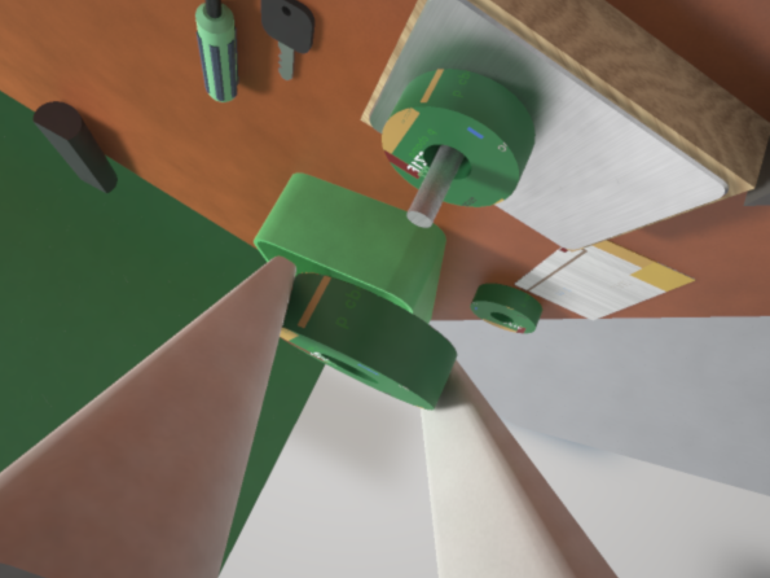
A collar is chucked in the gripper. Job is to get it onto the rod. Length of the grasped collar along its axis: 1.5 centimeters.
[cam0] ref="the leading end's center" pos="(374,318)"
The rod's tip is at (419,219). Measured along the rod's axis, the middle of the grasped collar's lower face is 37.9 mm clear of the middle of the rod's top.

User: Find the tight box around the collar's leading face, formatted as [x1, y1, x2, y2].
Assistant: [295, 271, 457, 359]
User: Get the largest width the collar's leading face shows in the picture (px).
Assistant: 180 px
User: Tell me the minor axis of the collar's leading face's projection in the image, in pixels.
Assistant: 39 px
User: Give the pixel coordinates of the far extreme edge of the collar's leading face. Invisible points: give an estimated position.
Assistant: (367,332)
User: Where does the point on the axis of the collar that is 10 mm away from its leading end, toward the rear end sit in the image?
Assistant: (357,352)
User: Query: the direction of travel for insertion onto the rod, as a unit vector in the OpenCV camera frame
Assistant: [0.44, -0.86, 0.24]
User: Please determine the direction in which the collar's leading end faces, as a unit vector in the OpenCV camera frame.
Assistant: [0.45, -0.87, 0.23]
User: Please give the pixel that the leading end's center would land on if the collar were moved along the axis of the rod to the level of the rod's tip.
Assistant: (431,202)
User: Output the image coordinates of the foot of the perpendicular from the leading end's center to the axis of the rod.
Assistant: (366,326)
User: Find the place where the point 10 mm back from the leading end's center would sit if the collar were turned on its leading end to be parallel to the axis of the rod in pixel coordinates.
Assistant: (357,352)
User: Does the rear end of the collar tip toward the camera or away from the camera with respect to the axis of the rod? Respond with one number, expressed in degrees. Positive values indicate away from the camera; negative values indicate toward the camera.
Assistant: 1
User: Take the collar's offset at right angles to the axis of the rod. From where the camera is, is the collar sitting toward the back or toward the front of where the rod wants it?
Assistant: front
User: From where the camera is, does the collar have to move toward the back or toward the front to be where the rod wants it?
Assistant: back
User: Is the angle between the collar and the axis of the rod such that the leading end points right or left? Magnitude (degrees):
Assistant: 0 degrees
